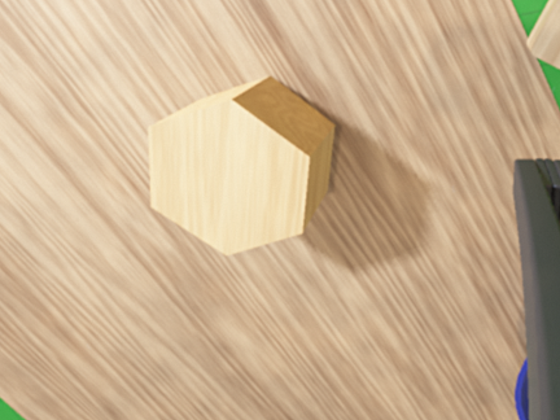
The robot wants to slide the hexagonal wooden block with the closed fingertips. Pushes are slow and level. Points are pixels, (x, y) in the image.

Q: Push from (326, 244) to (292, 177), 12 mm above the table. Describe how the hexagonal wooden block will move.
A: It slides, and turns counterclockwise by about 10° (seen from above).
